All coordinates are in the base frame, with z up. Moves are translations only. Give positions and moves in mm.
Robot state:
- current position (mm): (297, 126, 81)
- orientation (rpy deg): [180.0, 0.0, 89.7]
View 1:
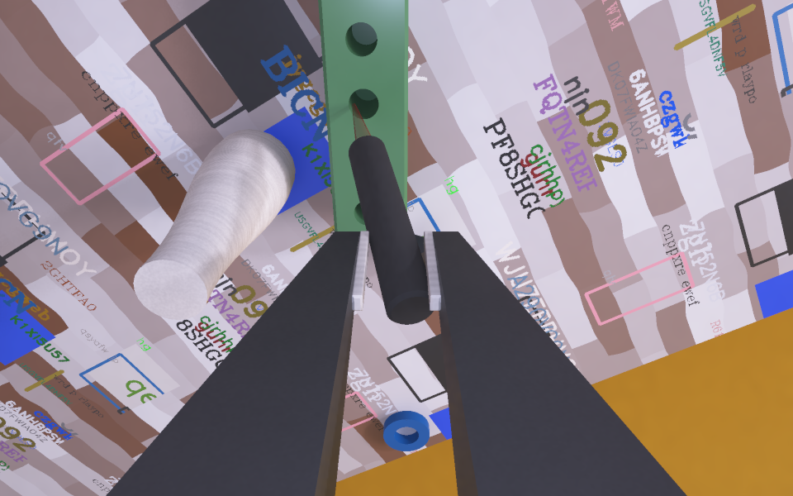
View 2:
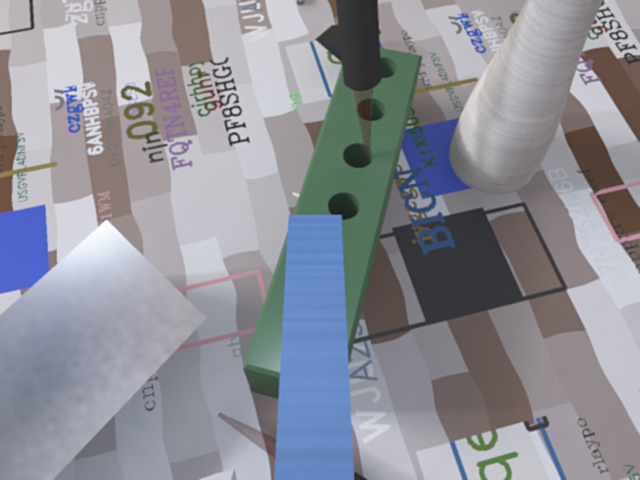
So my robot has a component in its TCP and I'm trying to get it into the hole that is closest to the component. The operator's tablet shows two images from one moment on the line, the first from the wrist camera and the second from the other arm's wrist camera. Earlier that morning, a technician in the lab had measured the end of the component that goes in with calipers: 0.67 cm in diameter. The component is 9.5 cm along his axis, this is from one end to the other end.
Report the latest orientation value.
[180.0, 0.0, 89.7]
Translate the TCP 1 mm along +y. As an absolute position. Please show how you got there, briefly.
Now at (297, 126, 81)
Move by (0, 1, 0)
x: 297 + 0 = 297
y: 126 + 1 = 127
z: 81 + 0 = 81
=> (297, 127, 81)
